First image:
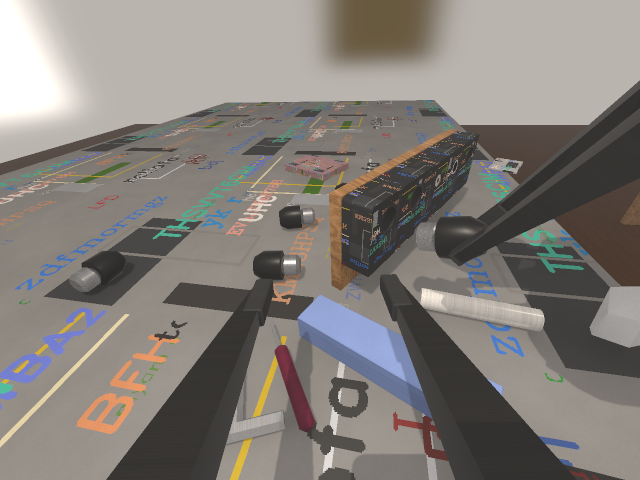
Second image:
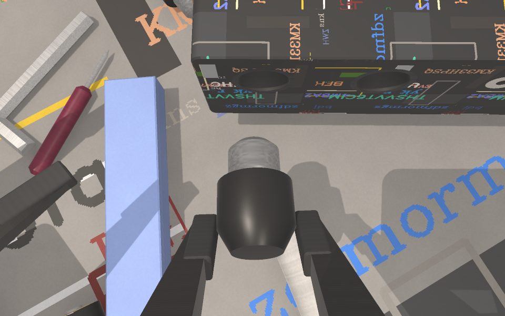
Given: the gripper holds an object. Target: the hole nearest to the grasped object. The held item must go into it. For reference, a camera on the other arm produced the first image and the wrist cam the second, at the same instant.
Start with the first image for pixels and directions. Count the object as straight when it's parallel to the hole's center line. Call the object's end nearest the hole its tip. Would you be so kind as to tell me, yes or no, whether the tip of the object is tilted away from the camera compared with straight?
Yes
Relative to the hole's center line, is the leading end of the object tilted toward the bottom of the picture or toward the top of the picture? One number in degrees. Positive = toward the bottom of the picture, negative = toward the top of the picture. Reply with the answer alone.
16.9
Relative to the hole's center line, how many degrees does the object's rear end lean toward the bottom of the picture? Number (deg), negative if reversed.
-16.9
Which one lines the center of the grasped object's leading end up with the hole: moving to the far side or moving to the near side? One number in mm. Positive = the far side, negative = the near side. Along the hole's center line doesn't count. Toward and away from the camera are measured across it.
1.2
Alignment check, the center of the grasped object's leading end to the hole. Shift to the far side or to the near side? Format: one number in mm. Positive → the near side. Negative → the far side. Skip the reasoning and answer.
-1.2
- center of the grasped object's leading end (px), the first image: x=417, y=236
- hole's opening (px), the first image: x=389, y=219
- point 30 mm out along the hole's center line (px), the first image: x=435, y=235
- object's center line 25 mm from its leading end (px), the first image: x=463, y=238
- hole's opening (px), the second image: x=263, y=81
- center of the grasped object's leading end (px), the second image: x=253, y=146
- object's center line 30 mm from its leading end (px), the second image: x=256, y=235
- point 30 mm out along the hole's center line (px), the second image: x=263, y=171
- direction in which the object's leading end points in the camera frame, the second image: [-0.03, -0.87, 0.49]
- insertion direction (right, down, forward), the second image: [0.01, -0.98, 0.18]
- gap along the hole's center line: 21.1 mm
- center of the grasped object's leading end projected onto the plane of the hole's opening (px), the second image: x=253, y=84
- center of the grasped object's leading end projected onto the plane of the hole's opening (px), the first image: x=386, y=225
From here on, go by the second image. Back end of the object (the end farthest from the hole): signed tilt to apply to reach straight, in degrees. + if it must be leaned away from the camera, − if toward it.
18.6°
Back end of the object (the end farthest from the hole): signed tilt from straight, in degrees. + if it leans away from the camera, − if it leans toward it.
-18.6°
